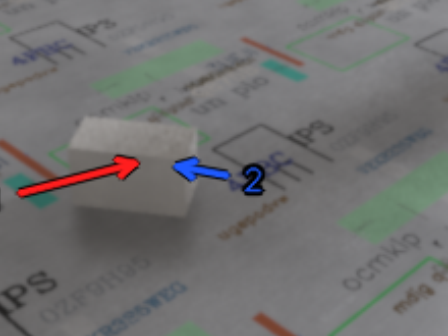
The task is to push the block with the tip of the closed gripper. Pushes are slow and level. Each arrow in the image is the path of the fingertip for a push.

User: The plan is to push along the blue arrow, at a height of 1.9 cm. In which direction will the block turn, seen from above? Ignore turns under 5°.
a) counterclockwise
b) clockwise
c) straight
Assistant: c
